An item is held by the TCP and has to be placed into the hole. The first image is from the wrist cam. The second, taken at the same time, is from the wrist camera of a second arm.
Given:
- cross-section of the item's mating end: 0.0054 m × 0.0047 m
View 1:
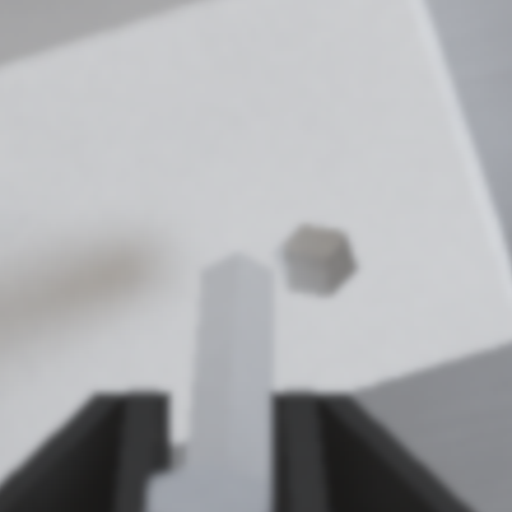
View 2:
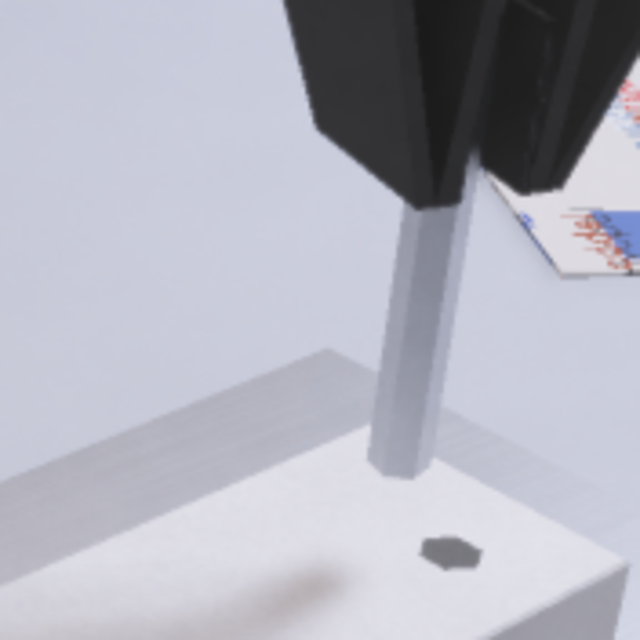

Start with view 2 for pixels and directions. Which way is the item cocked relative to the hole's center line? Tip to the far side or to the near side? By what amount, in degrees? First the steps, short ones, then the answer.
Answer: If it were straight, the item would be seen about 60° from end-on
It's seen about 57° from end-on
Its tail end leans 60 - 57 = 3° to the near side, so its tip points to the far side
Answer: 3° to the far side
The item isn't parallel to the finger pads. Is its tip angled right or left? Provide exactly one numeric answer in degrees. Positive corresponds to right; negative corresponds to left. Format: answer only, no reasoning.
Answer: 2
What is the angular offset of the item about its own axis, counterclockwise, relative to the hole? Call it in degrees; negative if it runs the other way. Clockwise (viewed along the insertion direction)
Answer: -19
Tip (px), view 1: [238, 286]
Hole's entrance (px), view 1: [316, 261]
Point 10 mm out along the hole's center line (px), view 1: [321, 327]
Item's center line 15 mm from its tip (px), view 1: [232, 408]
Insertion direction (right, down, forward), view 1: [0.00, -0.37, 0.93]
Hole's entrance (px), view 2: [450, 553]
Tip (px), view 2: [398, 465]
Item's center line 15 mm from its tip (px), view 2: [421, 314]
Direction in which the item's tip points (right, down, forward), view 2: [0.00, 0.82, 0.57]
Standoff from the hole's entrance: 8.6 mm
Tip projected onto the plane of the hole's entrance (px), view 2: [384, 549]
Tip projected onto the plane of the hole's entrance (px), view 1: [237, 231]
